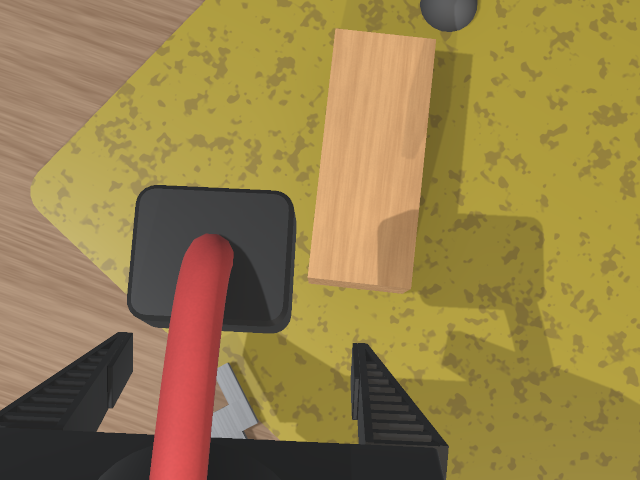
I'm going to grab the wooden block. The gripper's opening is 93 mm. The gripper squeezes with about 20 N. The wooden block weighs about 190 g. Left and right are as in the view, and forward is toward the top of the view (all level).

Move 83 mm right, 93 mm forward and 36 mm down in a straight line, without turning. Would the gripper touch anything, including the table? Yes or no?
No
